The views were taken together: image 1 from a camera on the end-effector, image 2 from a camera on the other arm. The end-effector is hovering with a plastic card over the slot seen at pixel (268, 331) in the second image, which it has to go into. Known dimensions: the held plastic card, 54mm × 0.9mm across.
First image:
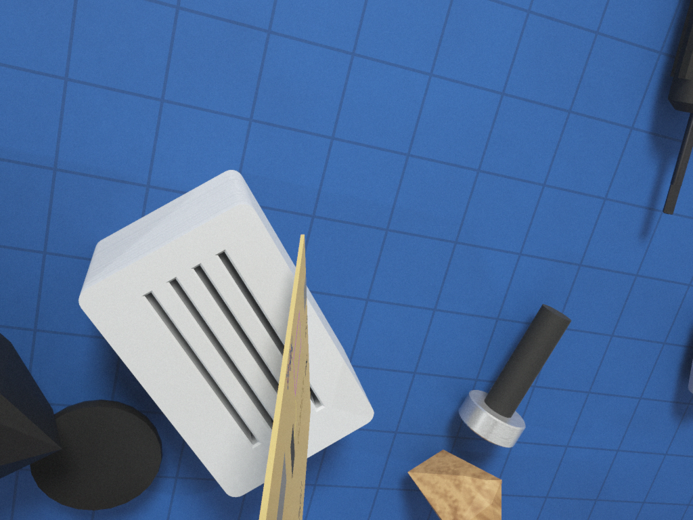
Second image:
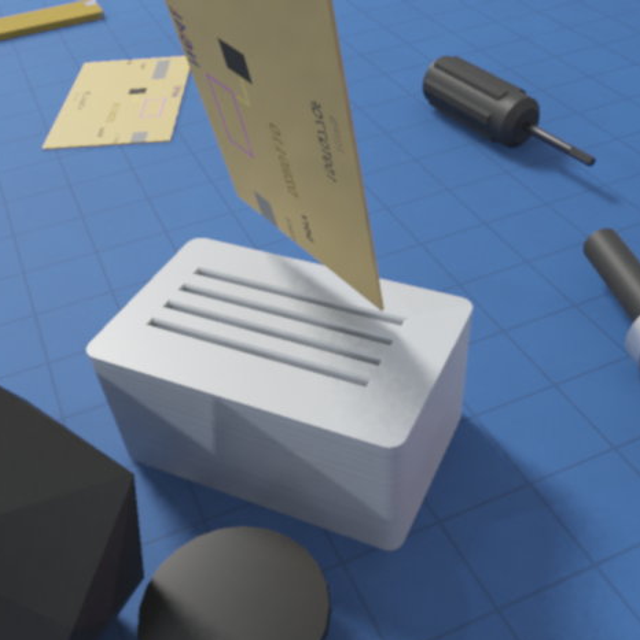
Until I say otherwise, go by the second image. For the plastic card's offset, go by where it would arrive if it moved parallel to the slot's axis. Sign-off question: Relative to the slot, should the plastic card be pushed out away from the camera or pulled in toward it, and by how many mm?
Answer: In toward the camera, 20.1 mm
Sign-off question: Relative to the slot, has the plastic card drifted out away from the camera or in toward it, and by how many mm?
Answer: Out away from the camera, 20.1 mm
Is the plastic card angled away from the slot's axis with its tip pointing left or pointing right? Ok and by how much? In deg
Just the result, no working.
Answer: 8 degrees right
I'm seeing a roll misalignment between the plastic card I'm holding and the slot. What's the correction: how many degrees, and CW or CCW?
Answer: 26° CCW
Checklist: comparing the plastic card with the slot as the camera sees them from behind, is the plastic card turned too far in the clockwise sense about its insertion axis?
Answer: Yes
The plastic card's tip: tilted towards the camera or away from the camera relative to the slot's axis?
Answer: away
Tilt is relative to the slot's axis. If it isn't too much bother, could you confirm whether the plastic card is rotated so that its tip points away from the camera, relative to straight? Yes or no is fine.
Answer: Yes
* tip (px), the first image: (306, 328)
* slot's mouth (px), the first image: (228, 361)
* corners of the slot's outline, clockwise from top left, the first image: (170, 284), (176, 281), (279, 429), (273, 433)
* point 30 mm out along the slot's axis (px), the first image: (237, 427)
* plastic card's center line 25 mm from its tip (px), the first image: (299, 390)
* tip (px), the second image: (306, 249)
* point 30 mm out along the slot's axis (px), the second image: (250, 216)
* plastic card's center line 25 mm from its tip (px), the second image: (283, 171)
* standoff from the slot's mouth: 0.69 cm
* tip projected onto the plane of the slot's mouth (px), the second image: (308, 272)
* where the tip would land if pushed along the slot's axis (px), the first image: (301, 316)
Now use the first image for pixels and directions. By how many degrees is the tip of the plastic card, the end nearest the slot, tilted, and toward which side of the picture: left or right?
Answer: 15° to the right
